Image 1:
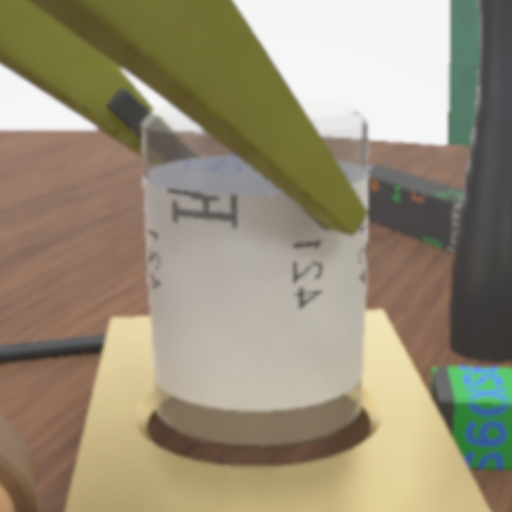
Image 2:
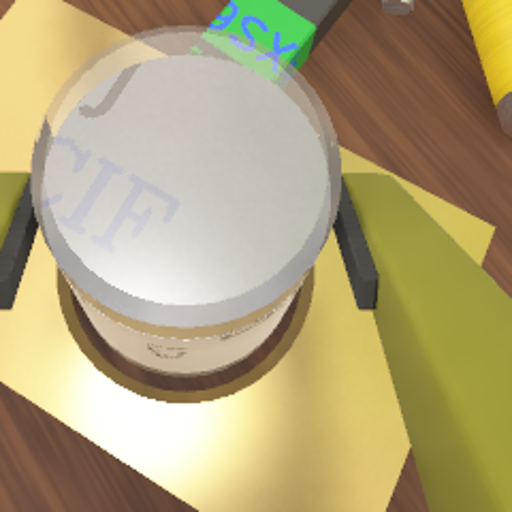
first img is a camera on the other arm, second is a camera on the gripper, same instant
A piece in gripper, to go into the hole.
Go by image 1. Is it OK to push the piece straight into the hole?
Yes. It's lined up and straight, so push it straight in.
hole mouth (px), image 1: x=258, y=410
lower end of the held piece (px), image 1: x=258, y=409
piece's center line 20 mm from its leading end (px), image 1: x=257, y=306
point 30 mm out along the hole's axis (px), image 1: x=256, y=253
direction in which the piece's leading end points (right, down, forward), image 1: [0.02, 0.90, 0.44]
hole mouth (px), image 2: x=186, y=261
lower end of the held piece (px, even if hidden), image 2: x=186, y=261
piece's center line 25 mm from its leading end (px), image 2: x=186, y=223
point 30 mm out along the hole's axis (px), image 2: x=186, y=215
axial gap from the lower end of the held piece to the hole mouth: 0.1 mm
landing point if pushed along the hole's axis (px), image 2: x=186, y=261
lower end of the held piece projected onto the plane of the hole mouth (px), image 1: x=258, y=410
